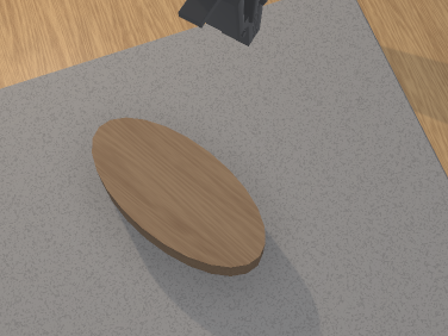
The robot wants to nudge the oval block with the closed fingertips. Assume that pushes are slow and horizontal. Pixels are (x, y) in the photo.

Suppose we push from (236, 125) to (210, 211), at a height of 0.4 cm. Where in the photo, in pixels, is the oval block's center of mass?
(177, 195)

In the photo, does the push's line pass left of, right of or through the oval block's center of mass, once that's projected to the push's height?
Right of it

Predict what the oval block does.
It slides, and turns clockwise by about 30° (seen from above).
